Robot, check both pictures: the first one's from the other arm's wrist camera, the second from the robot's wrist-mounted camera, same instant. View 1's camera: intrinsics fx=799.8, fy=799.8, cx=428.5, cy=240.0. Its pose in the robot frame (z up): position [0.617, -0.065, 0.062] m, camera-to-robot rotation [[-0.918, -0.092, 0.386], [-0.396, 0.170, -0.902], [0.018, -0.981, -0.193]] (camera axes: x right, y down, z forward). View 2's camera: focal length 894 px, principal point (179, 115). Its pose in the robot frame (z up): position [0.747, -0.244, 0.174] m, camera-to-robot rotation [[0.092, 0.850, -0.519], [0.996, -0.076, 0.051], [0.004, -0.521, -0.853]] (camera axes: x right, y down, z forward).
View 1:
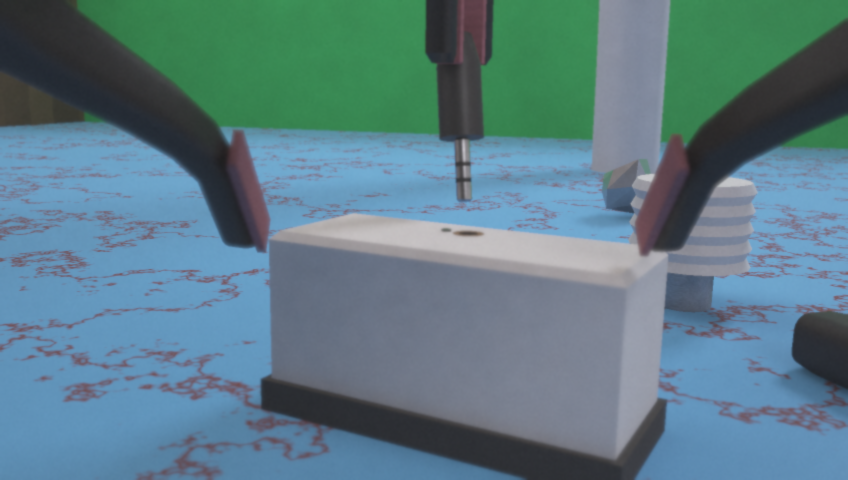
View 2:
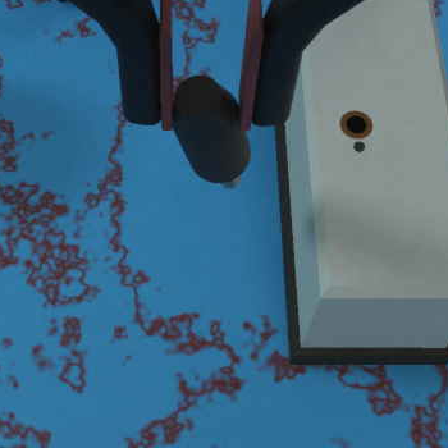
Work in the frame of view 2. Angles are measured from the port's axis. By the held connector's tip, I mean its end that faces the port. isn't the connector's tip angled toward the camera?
no
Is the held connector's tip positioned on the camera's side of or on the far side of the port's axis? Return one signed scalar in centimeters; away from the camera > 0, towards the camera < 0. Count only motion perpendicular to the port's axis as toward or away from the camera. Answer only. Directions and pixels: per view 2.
-1.8
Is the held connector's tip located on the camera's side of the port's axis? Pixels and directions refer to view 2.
Yes
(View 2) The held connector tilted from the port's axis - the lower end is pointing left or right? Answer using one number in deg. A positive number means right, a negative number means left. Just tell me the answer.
7
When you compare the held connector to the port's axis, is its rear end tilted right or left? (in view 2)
Left
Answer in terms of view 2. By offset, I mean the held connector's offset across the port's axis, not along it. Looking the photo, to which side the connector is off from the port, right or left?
Left
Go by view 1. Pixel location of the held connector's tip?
(464, 201)
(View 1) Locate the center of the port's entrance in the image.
(468, 233)
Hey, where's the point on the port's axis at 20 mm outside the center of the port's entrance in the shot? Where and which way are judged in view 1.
(471, 125)
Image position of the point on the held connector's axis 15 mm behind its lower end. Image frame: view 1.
(461, 133)
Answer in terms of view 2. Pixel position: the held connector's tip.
(229, 180)
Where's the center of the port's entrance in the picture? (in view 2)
(356, 124)
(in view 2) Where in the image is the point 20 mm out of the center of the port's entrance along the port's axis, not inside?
(377, 61)
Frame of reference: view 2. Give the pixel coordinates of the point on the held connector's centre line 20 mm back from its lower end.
(214, 140)
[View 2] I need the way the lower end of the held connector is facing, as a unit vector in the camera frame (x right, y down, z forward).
[0.17, 0.37, 0.91]
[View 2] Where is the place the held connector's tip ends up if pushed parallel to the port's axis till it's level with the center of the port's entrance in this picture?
(229, 185)
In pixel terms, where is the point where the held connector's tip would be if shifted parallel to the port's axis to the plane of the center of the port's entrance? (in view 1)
(464, 211)
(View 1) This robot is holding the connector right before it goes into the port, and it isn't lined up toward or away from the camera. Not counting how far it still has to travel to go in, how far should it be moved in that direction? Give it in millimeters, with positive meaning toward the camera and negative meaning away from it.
+26 mm
